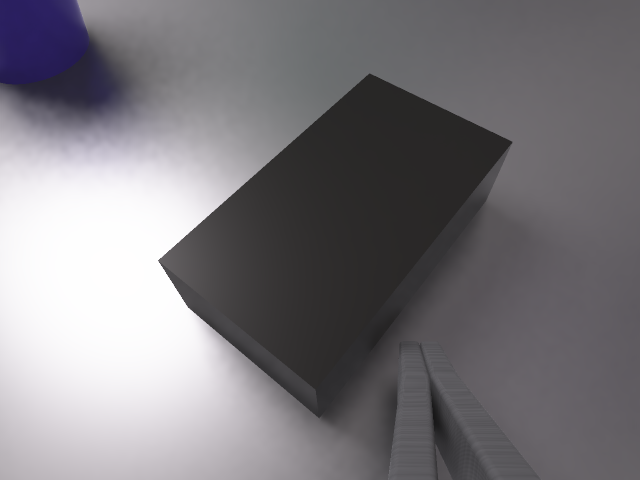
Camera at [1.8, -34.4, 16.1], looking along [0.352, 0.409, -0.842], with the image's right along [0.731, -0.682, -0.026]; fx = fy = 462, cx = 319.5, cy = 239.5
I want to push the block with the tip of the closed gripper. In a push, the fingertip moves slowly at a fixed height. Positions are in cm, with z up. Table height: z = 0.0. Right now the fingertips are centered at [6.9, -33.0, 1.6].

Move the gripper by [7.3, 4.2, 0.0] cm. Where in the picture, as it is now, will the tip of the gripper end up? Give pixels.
[455, 171]

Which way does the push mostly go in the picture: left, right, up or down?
up

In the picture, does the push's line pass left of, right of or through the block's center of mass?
Right of it

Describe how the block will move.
It slides, and turns counterclockwise by about 15° (seen from above).
